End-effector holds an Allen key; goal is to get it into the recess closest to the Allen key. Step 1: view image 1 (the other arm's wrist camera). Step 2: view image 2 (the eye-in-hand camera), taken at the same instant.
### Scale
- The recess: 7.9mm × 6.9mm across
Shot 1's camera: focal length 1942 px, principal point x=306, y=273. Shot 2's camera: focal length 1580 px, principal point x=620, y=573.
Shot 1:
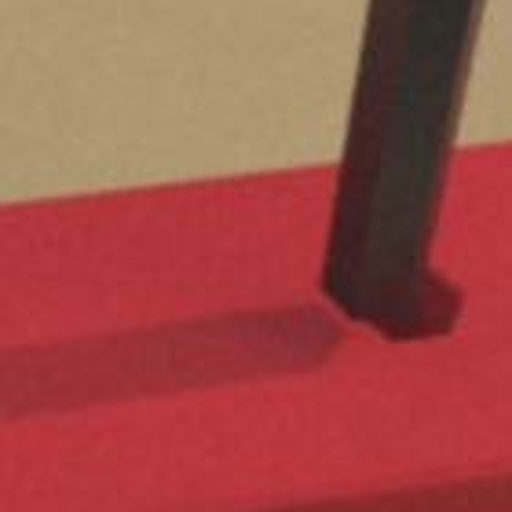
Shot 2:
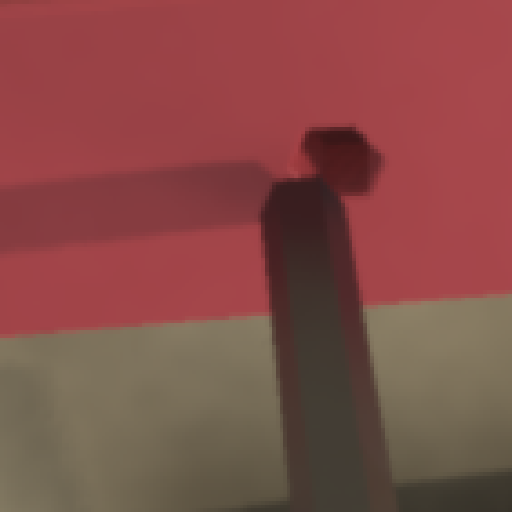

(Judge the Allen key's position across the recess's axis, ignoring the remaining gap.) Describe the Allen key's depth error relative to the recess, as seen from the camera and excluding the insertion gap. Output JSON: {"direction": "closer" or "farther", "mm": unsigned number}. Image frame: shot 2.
{"direction": "farther", "mm": 2.5}

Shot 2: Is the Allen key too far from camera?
Yes

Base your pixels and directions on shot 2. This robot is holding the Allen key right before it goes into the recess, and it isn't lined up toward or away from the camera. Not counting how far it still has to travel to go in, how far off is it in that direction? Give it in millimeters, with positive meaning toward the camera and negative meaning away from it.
-2.5 mm

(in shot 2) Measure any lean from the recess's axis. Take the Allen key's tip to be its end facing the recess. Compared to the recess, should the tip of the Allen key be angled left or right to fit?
Right.

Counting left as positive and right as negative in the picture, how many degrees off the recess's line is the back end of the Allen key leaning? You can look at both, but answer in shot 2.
-8°

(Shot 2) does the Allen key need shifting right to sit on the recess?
yes

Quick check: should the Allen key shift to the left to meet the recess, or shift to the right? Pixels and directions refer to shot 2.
It should shift to the right.

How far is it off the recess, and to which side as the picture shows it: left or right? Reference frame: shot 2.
2.6 mm to the left

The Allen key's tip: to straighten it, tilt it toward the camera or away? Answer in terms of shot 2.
Toward, by 3°.

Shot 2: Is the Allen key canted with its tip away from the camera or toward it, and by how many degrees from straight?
Tip away from the camera, 3°
